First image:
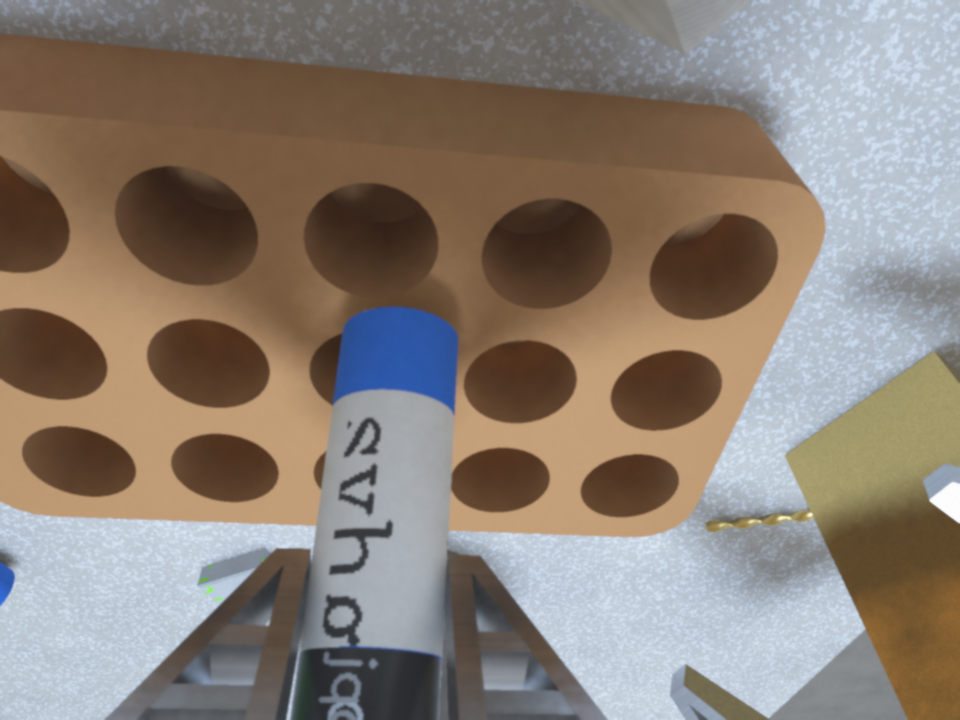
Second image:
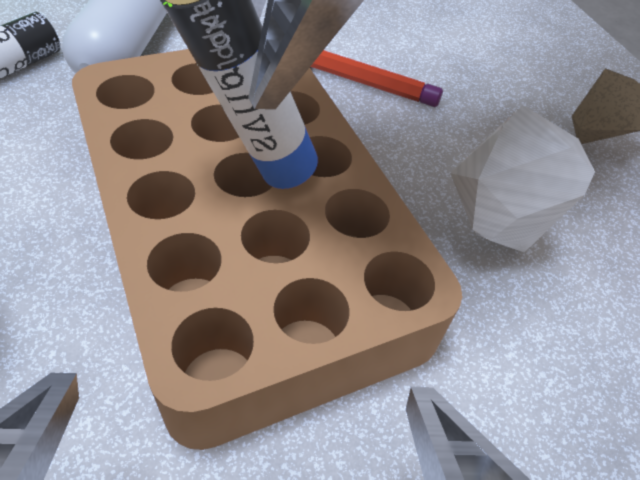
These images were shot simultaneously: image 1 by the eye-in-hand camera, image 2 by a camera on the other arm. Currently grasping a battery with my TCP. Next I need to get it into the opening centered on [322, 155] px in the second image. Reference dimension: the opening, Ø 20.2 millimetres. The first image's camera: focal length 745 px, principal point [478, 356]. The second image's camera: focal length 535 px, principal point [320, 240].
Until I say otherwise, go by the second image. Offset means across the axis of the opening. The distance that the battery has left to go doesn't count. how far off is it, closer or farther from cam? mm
closer, 10.9 mm
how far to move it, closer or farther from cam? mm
farther, 10.9 mm
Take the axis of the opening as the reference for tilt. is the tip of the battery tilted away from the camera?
yes
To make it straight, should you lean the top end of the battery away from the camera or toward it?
away
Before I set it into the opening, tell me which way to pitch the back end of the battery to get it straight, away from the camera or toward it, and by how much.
Away from the camera by 8°
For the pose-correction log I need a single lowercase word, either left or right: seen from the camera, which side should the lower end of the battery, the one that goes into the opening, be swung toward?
left
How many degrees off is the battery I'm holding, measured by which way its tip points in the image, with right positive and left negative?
20°
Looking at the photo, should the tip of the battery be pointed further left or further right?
It should be pointed further left.
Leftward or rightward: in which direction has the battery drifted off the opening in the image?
Leftward
